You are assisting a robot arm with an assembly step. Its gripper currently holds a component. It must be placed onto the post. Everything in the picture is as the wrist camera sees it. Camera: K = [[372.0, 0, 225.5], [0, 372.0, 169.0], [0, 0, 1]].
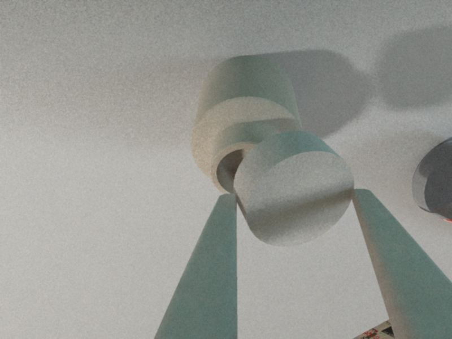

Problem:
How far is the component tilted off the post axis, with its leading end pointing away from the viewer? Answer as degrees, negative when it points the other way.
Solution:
4

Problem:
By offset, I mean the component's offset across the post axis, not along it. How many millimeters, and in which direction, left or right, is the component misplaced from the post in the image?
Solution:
12.4 mm, right

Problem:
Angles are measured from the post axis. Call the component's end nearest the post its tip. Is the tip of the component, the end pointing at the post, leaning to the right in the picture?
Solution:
No

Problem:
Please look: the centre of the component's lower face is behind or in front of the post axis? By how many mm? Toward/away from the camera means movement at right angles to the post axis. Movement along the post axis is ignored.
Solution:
In front, 9.5 mm

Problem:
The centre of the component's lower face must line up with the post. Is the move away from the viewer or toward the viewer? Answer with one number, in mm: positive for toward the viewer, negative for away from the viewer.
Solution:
-9.5

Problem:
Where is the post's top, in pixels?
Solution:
(247, 174)

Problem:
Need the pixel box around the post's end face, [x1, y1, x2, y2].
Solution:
[211, 144, 284, 200]

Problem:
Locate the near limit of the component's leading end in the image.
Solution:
(281, 132)

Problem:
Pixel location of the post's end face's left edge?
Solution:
(211, 176)

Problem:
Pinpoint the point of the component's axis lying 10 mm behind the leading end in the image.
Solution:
(296, 196)

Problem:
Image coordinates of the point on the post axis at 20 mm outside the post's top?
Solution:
(247, 211)

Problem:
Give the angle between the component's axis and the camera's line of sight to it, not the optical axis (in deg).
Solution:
41°

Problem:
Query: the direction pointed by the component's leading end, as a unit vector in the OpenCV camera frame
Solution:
[-0.27, -0.51, 0.82]

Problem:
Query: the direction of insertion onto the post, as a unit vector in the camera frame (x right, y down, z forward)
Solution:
[0.04, -0.62, 0.78]

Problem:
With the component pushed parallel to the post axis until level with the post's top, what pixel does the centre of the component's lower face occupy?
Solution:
(280, 151)
